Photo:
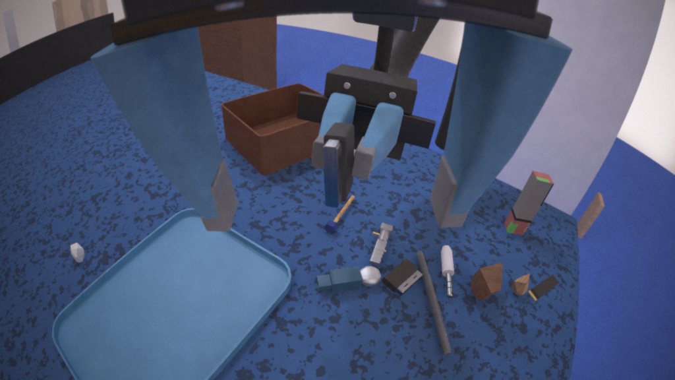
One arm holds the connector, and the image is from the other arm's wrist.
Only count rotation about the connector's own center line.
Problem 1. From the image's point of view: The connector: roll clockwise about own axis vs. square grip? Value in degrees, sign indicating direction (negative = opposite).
-8

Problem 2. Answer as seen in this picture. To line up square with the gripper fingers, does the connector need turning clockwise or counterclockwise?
Clockwise

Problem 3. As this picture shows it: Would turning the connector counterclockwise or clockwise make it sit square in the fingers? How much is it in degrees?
8° clockwise

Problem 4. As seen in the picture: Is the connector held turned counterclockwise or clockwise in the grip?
Counterclockwise
